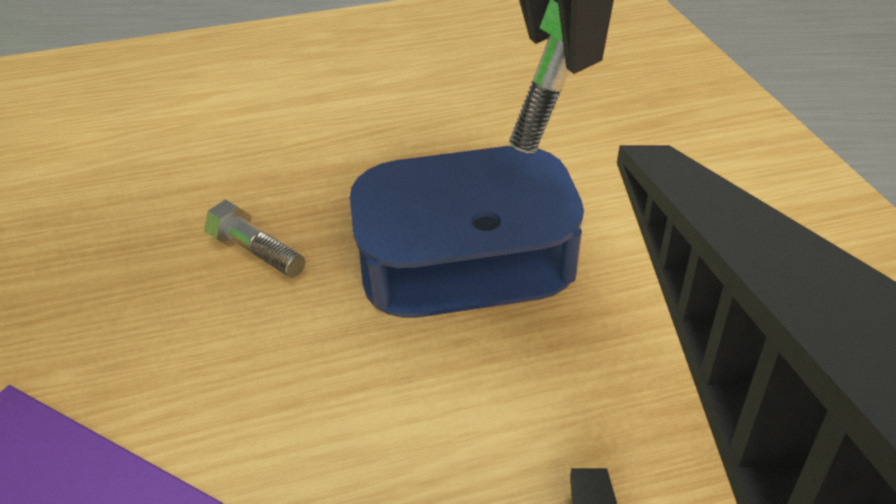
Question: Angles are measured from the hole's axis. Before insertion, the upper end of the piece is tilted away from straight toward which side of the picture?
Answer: Right
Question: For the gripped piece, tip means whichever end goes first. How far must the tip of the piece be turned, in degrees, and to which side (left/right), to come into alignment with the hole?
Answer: 19 degrees, right
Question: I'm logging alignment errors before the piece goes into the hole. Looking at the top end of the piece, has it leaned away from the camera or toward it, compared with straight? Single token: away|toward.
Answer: away
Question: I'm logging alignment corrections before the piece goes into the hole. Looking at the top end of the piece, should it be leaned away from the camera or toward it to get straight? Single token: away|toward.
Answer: toward
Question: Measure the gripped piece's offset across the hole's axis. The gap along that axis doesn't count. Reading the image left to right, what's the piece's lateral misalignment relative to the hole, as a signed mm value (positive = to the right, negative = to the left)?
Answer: +9 mm
